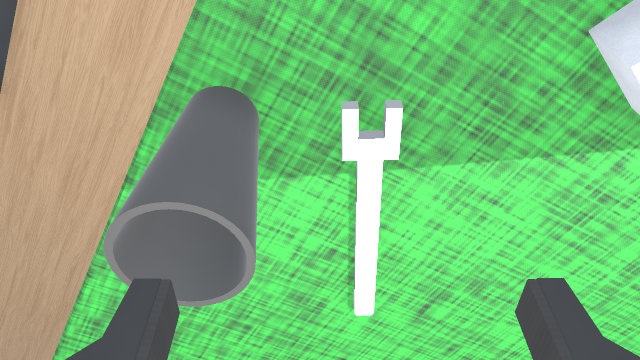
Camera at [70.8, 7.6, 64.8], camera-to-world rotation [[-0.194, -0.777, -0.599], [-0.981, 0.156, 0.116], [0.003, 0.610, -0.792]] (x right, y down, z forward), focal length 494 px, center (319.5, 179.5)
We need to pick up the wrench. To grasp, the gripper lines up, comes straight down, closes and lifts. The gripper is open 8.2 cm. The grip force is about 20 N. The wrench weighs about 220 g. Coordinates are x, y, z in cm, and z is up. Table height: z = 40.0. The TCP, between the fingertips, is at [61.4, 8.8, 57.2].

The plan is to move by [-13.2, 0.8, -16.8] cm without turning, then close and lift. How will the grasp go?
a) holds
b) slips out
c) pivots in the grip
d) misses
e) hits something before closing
a
